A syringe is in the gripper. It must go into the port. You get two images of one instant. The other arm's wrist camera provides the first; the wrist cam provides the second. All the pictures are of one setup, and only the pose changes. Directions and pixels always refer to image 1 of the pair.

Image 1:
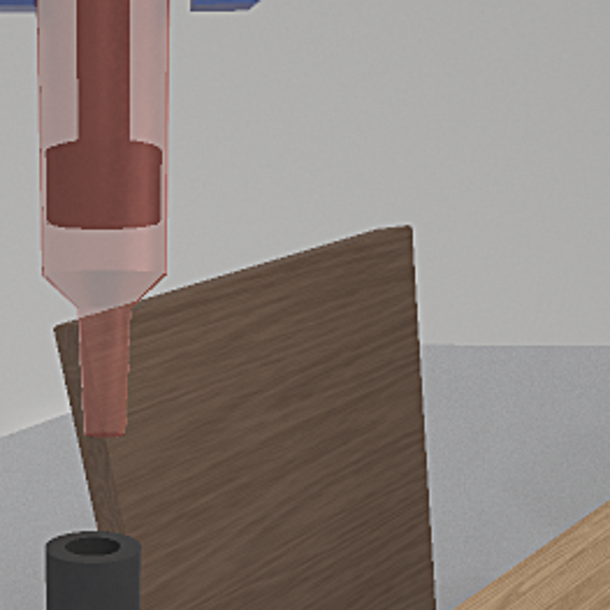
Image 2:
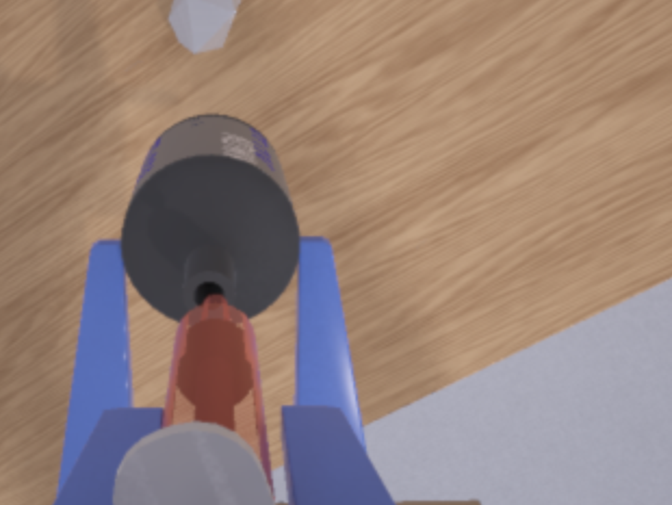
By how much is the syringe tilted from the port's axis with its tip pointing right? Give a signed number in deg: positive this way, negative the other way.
0
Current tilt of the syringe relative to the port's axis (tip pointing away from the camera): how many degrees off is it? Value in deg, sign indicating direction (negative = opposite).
-6
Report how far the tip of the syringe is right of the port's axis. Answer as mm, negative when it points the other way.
1.2
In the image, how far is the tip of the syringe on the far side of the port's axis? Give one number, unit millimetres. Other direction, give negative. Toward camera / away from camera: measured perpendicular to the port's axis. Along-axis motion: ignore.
3.0
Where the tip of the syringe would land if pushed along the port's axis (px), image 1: (105, 536)

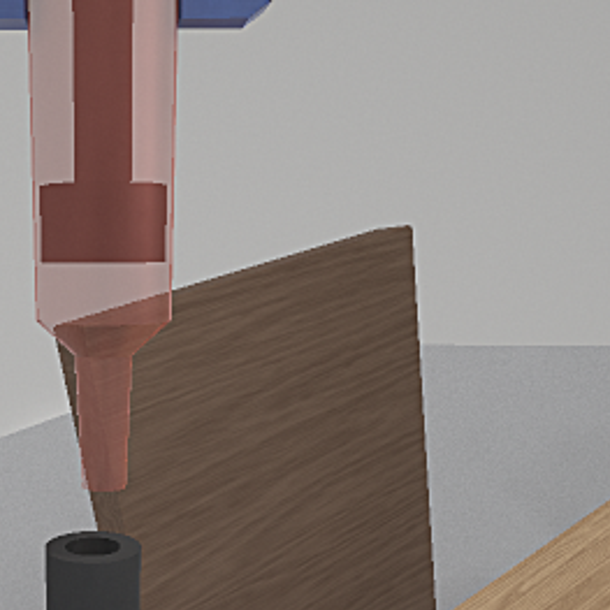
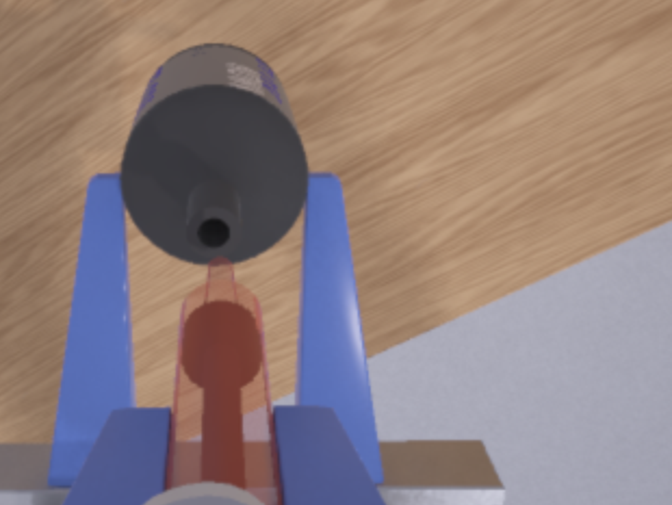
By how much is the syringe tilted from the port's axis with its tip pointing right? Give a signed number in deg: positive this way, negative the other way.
0
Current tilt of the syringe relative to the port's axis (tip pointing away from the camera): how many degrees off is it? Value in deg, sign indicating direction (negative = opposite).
0
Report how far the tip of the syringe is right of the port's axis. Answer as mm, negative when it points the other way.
1.1
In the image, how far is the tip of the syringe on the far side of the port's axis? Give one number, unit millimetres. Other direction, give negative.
-3.0
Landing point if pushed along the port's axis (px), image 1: (104, 556)

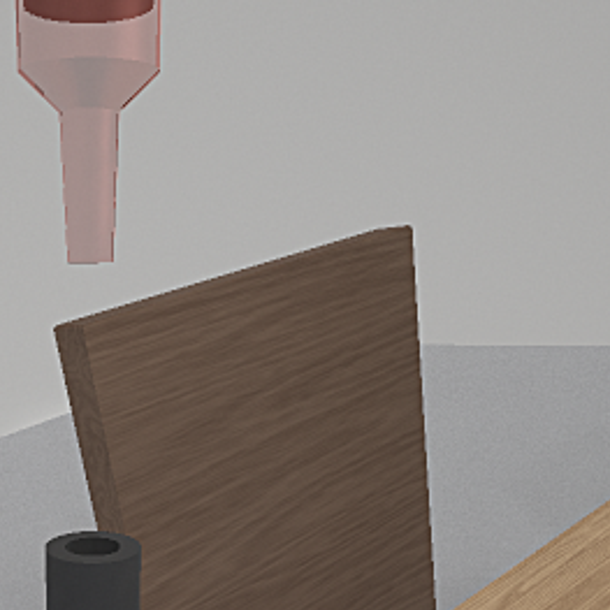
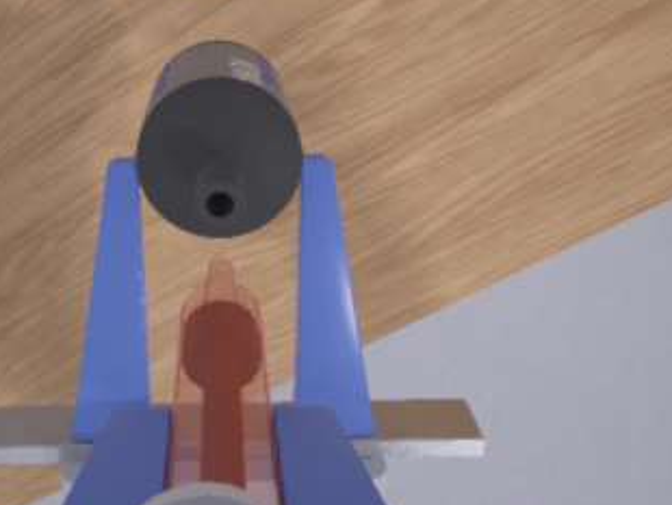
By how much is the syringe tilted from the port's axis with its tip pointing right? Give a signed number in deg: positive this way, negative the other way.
0
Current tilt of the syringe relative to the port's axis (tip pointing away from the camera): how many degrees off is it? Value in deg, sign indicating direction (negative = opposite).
0
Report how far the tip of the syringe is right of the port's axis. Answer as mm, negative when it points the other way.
0.0
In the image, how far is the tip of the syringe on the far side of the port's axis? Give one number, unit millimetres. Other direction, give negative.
0.0
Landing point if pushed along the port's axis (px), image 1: (92, 546)

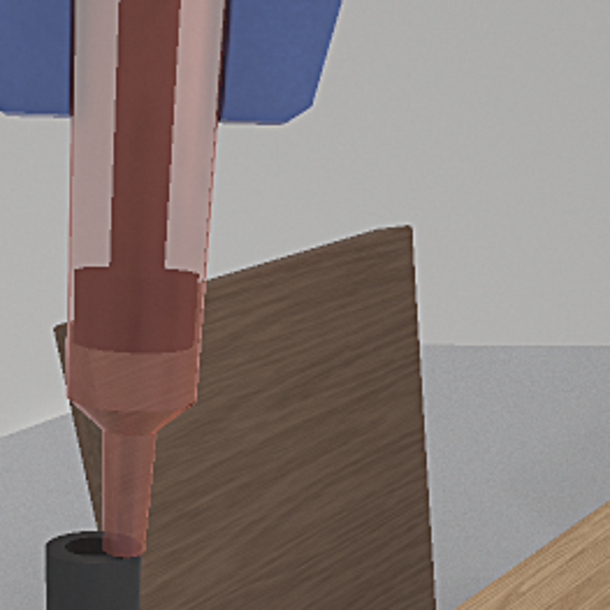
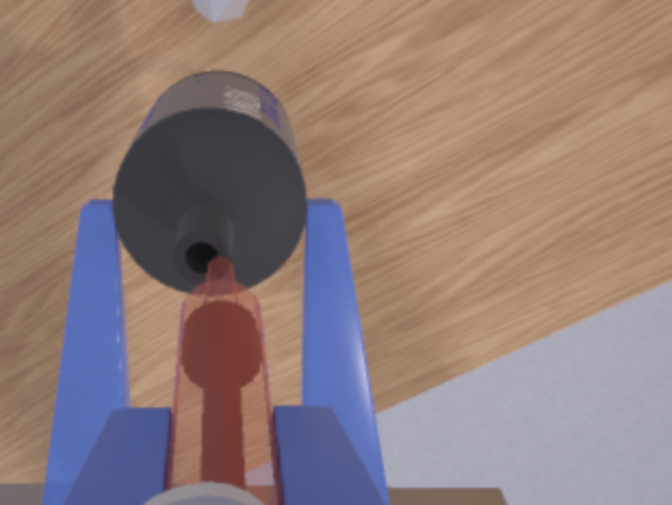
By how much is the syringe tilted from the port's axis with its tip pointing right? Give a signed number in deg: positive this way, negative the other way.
-2
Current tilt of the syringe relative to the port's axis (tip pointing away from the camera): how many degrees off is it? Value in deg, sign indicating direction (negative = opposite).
3
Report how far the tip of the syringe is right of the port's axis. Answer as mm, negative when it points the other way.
3.0
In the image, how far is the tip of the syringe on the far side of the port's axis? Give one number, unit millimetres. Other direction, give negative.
-1.6
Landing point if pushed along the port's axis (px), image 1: (123, 551)

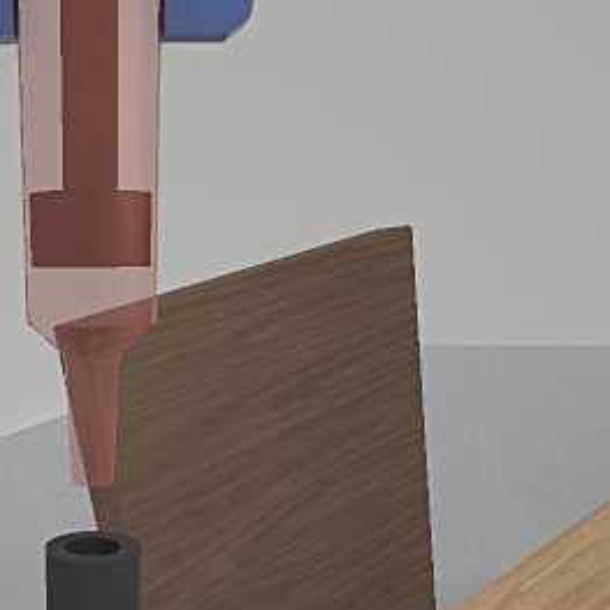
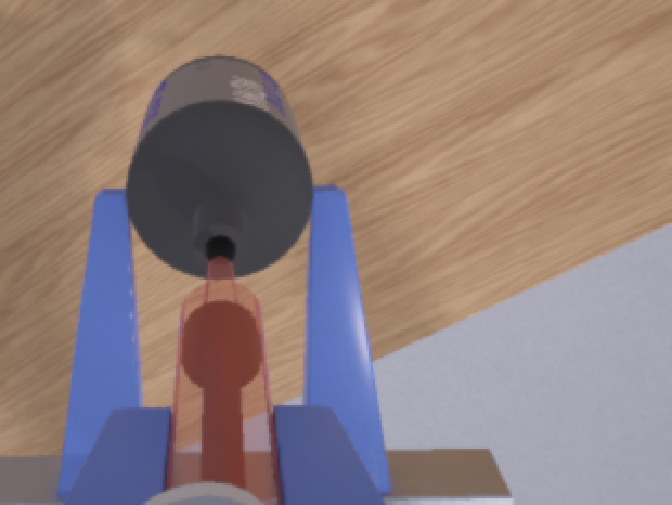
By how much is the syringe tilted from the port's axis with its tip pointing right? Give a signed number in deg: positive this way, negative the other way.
0
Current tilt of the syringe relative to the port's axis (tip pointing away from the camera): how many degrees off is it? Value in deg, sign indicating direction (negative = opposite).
0
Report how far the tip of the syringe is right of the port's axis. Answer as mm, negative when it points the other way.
0.0
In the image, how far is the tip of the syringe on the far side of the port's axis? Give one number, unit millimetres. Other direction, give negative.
0.0
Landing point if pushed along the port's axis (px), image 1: (92, 546)
